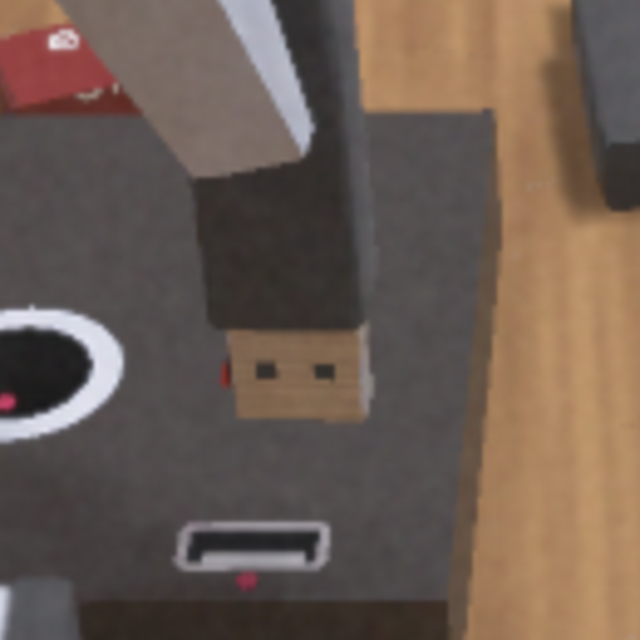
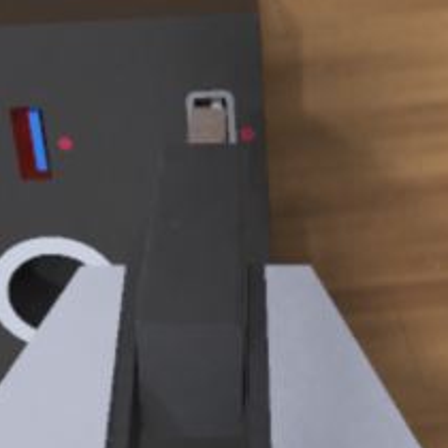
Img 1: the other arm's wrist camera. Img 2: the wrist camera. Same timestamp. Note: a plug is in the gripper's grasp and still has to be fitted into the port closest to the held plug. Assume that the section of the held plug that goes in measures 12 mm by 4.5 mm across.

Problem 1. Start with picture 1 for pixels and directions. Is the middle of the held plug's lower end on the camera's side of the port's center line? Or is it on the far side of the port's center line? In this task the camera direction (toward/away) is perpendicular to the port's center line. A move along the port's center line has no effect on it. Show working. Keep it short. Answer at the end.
Picture 1: tip at [304, 406], port at [253, 546]
Picture 2: tip at [209, 148], port at [212, 135]
Let g be the gap along the axis, d the offset away from picture 1's camera, and s the offset to the right in picture 1
s ≈ 6.2 mm
In picture 1 it looks 12.1 mm out along the axis: 0.77 g + 0.64 d - 0.01 s = 12.1
In picture 2 it looks -0.3 mm across the axis (right is positive): -0.95 d - 0.31 s = -0.3
Solving: g = 17.2 mm, d = -1.7 mm
So: camera's side

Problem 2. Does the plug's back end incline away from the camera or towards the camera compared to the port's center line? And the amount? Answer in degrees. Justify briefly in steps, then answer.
If it were straight, the plug would be seen about 53° from end-on
It's seen about 53° from end-on
Its back end leans 53 - 53 = 0°
So: 0°

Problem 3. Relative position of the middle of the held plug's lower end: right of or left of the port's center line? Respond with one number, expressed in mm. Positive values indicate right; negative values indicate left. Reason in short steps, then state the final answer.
Tip at [304, 406], port at [253, 546]
Gap along the axis ≈ 17.1 mm
Pushed straight in, it lands at [319, 549]
Its miss has a component of 65.7 px right
Scale that way ≈ 10.62 px/mm
Offset = 65.7 / 10.62 = 6.2 mm
So: 6.2
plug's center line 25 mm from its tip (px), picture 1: [281, 180]
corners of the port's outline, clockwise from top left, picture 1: [191, 530], [321, 529], [316, 562], [184, 563]
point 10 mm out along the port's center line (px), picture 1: [243, 463]
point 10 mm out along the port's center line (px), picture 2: [210, 166]
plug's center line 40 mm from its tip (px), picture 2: [194, 332]
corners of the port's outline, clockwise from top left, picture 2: [192, 98], [226, 96], [231, 171], [199, 172]
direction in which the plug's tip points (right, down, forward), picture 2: [0.01, -0.45, 0.89]
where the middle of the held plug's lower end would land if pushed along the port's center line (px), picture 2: [213, 96]
